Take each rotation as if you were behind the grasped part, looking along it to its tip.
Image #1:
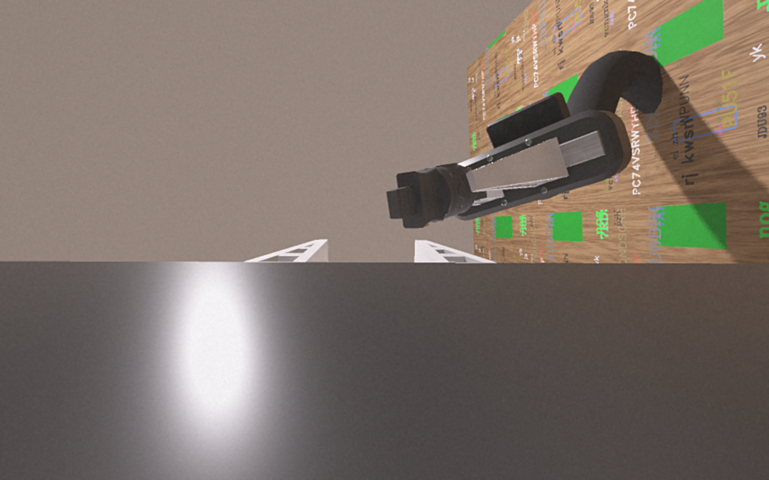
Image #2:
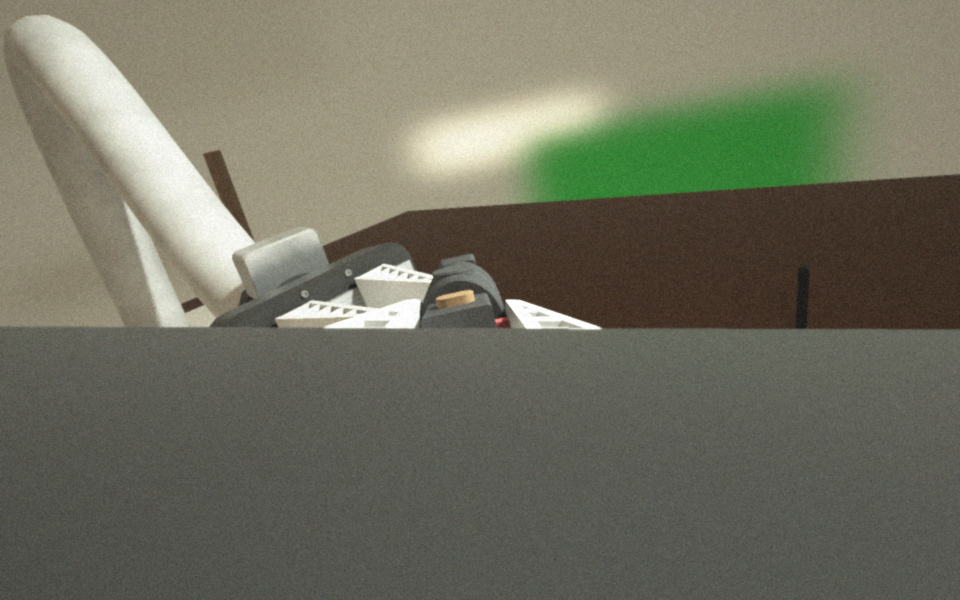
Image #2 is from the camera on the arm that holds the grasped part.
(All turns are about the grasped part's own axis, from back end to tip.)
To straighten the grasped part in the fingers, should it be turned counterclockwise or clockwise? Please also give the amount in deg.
clockwise, 13 degrees

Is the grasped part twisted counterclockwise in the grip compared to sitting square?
yes
